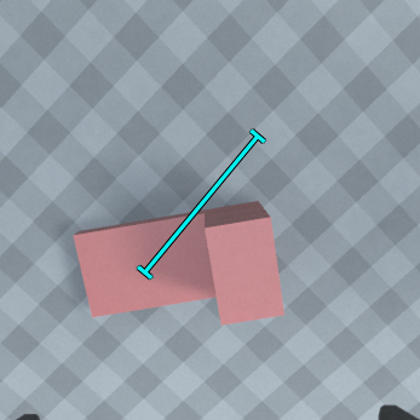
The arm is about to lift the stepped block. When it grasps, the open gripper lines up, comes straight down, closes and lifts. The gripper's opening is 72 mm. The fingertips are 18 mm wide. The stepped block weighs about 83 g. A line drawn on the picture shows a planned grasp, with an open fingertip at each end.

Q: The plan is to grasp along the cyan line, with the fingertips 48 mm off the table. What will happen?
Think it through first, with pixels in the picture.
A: Open fingertips: [144, 272] and [257, 136]
Way in: clear.
The fingers overlap it by 7 mm from their tips.
They only catch its edge, so the first finger pushes it aside.
Answer: A finger catches its edge, and pushes it aside.
